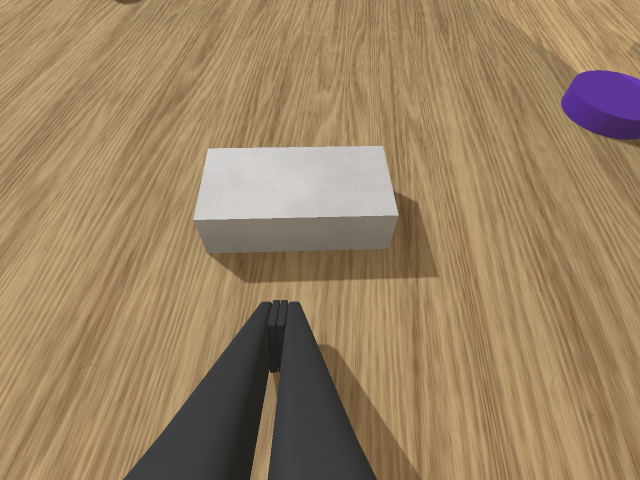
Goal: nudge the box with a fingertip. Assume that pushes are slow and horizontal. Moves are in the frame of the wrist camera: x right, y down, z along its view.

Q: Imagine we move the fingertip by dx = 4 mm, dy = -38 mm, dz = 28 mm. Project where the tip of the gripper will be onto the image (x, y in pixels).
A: [297, 218]

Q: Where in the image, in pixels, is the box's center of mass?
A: [297, 198]

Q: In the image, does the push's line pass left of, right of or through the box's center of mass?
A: Through it

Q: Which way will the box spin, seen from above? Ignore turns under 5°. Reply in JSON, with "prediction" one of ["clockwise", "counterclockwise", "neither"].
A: {"prediction": "neither"}

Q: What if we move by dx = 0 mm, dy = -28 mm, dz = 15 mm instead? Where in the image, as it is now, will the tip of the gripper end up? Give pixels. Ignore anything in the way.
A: [285, 240]

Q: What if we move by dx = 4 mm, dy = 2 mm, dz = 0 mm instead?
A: [294, 327]
